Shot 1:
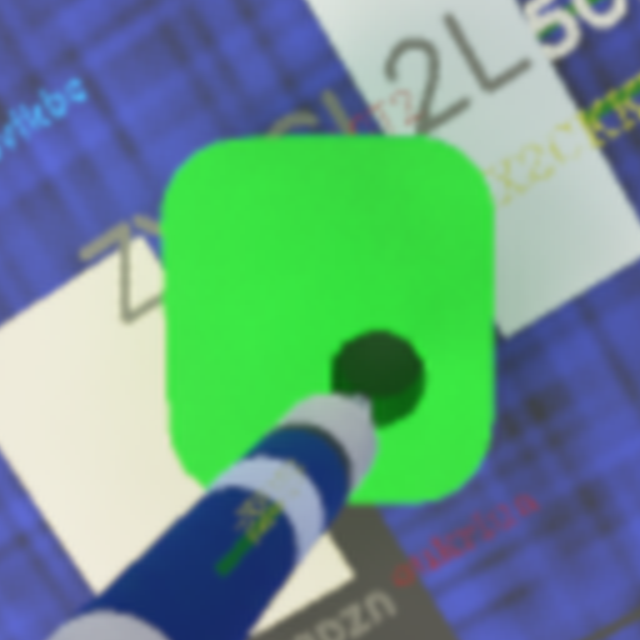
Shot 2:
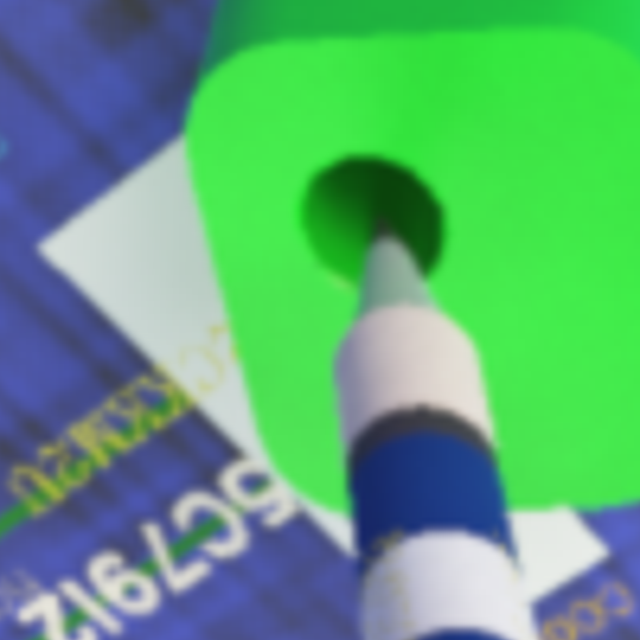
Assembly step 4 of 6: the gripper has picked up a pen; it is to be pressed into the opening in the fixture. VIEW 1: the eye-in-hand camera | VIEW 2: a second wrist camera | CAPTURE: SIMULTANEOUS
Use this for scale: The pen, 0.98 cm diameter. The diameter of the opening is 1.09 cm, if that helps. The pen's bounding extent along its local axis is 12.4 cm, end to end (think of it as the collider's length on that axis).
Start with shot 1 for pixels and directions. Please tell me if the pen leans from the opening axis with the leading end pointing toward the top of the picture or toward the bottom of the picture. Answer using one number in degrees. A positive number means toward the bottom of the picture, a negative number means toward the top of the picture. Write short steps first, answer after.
Leading end at (366, 399)
50 mm back along its center line: (268, 511)
If it were straight, that would be at (348, 492)
The difference has a component of 21.8 px toward the bottom of the picture
At about 11.67 px/mm, that's 21.8 / 11.67 = 1.9 mm
Its rear end leans asin(1.9 / 50) = 2° that way, so its leading end points toward the top of the picture
Final answer: -2

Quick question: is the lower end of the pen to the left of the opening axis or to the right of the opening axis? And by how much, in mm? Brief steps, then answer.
Leading end at (366, 399), opening at (378, 379)
Gap along the axis ≈ 3.3 mm
Pushed straight in, it lands at (367, 394)
Its miss has a component of 10.5 px left
Scale that way ≈ 8.88 px/mm
Offset = 10.5 / 8.88 = 1.2 mm
Final answer: left, 1.2 mm

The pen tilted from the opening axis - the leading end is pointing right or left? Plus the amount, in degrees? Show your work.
Leading end at (366, 399)
50 mm back along its center line: (268, 511)
If it were straight, that would be at (348, 492)
The difference has a component of 80.1 px left
At about 11.91 px/mm, that's 80.1 / 11.91 = 6.7 mm
Its rear end leans asin(6.7 / 50) = 8° that way, so its leading end points right
Final answer: right, 8°

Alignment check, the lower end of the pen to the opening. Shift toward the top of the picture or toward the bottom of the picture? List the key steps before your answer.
Leading end at (366, 399), opening at (378, 379)
Gap along the axis ≈ 3.3 mm
Pushed straight in, it lands at (367, 394)
Its miss has a component of 15.7 px toward the bottom of the picture
Scale that way ≈ 8.85 px/mm
Offset = 15.7 / 8.85 = 1.8 mm
Final answer: up

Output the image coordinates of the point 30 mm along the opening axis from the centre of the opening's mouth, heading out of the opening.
(370, 424)

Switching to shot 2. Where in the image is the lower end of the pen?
(382, 225)

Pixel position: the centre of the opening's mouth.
(372, 227)

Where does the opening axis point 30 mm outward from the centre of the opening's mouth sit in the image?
(346, 443)

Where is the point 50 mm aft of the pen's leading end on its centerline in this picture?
(442, 593)

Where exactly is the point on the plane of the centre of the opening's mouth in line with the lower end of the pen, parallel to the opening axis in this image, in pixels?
(384, 204)
